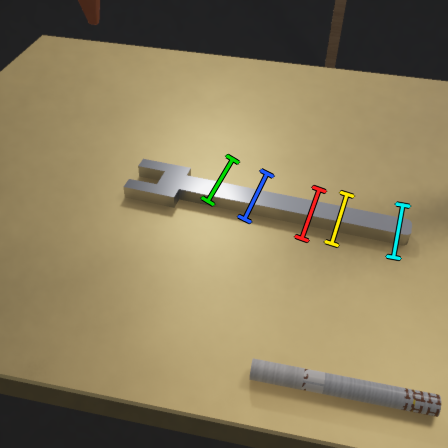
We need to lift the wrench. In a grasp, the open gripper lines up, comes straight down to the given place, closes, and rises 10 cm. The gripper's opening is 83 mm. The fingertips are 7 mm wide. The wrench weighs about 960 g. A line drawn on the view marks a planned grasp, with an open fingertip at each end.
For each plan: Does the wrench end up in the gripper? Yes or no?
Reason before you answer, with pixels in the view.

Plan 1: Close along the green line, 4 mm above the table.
Open fingertips: [207, 201] and [232, 159]
Way in: a finger hits the wrench at [204, 193].
Answer: No
